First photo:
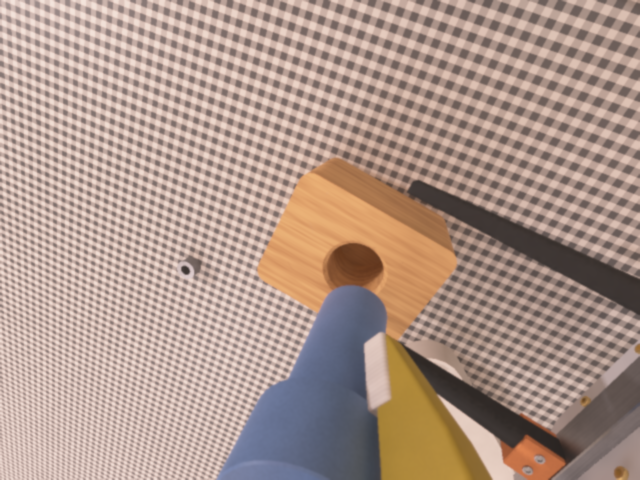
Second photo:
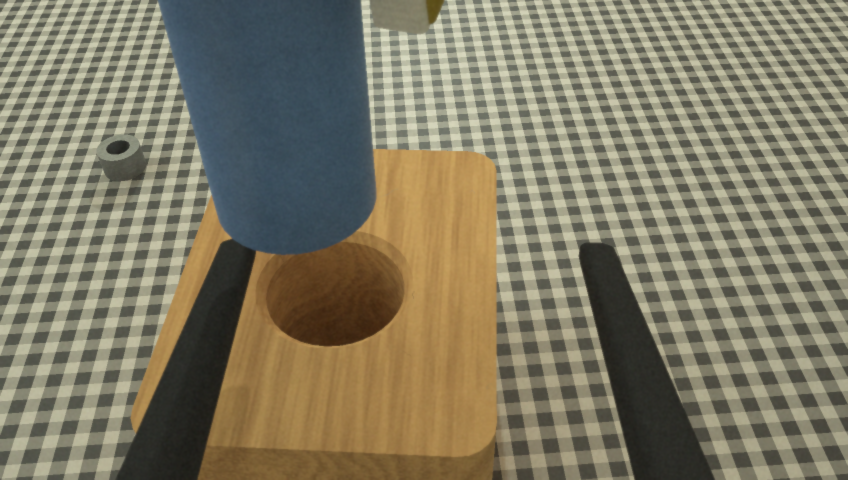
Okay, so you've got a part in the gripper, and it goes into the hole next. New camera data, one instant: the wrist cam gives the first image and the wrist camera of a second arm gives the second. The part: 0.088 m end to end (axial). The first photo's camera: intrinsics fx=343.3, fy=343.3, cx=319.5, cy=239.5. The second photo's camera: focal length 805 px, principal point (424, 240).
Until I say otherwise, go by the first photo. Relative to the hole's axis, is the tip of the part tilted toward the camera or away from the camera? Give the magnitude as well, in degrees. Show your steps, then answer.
Tip at (354, 312)
50 mm back along its center line: (330, 397)
If it were straight, that would be at (330, 397)
The difference has a component of 0.0 px away from the camera
At about 2.37 px/mm, that's 0.0 / 2.37 = 0.0 mm
Its back end leans asin(0.0 / 50) = 0° that way
Answer: 0°
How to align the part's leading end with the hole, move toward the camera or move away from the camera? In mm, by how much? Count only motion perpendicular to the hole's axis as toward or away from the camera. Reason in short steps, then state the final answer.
The first photo: tip at (354, 312), hole at (354, 271)
The second photo: tip at (298, 205), hole at (334, 284)
Let g be the gap along the axis, d the offset away from the first photo's camera, and s the offset to the right in the first photo
s ≈ 6.0 mm
In the first photo it looks 17.3 mm out along the axis: 0.45 g + 0.89 d - 0.03 s = 17.3
In the second photo it looks 15.6 mm out along the axis: 0.67 g + 0.01 d - 0.74 s = 15.6
Solving: g = 29.8 mm, d = 4.6 mm
Answer: toward, 4.6 mm
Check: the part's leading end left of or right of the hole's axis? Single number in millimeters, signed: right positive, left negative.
6.0
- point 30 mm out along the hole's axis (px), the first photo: (344, 300)
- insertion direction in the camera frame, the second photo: [0.02, 0.70, 0.71]
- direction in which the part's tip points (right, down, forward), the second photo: [0.02, 0.70, 0.71]
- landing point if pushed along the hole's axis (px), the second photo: (316, 308)
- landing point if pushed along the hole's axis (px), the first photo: (363, 282)
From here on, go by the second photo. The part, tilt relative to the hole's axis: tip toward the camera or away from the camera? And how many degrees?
0°
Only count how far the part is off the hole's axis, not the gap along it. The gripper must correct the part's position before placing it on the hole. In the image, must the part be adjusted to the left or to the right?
To the right
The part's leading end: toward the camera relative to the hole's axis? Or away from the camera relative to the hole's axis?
toward
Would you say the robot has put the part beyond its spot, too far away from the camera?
No
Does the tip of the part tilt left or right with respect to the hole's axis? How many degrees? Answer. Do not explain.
0°
